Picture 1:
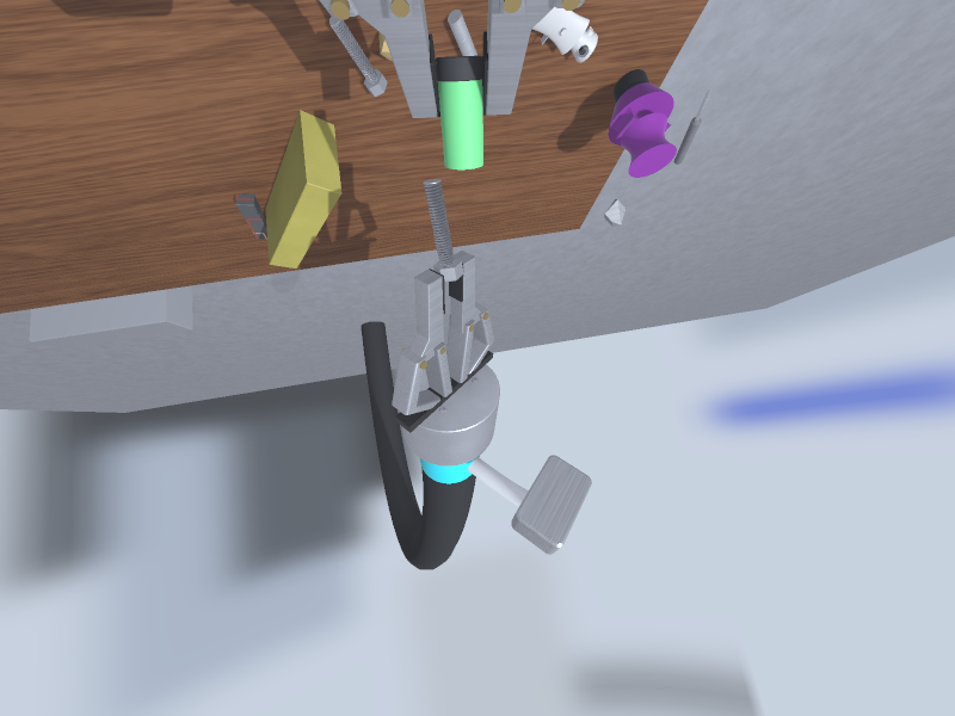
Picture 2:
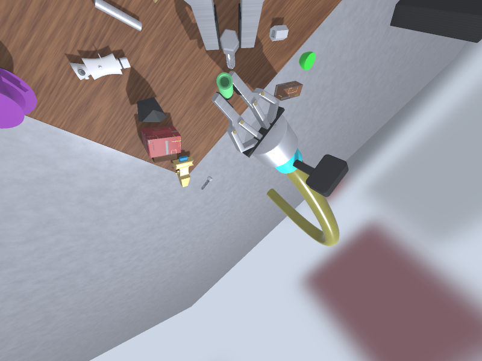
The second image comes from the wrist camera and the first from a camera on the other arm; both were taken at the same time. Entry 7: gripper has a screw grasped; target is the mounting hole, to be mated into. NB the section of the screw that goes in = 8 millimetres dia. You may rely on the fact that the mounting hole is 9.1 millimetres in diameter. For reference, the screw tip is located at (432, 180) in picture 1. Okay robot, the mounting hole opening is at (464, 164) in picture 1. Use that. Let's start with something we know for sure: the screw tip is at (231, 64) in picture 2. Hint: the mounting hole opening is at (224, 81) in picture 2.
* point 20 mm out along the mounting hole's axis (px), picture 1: (466, 214)
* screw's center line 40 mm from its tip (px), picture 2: (229, 42)
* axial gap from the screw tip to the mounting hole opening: 6.1 mm
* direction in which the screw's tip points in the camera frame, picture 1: [-0.12, -0.78, -0.62]
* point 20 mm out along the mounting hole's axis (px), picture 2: (222, 71)
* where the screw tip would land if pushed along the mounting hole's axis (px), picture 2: (231, 67)
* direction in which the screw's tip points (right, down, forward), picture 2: [-0.03, -0.28, 0.96]

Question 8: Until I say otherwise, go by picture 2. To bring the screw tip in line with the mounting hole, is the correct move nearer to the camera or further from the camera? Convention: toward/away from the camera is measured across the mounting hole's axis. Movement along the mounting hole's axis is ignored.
nearer

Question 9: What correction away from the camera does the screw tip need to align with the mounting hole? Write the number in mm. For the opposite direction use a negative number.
-11.7
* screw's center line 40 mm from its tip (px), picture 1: (448, 269)

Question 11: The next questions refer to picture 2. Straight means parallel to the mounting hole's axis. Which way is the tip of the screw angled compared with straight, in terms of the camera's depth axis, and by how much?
Away from the camera, 6.8°

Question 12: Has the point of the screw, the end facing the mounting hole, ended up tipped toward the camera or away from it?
Away from it

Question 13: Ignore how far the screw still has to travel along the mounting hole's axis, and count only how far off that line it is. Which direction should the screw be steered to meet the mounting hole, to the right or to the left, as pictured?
It should be steered to the left.

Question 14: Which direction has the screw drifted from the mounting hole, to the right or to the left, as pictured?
It has drifted to the right.
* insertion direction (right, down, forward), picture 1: [-0.03, -0.73, -0.68]
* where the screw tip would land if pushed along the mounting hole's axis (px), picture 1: (430, 164)

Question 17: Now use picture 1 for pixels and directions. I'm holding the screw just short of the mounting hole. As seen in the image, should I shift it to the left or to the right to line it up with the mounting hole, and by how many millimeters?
To the right, 14.0 mm

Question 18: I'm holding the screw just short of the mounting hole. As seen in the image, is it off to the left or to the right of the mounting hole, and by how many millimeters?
To the left, 14.0 mm
